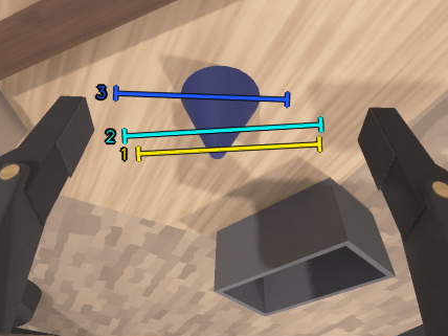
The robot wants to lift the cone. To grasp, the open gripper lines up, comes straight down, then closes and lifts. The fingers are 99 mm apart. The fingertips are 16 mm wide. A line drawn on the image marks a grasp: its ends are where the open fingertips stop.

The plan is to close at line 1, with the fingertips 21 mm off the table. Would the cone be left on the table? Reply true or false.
true
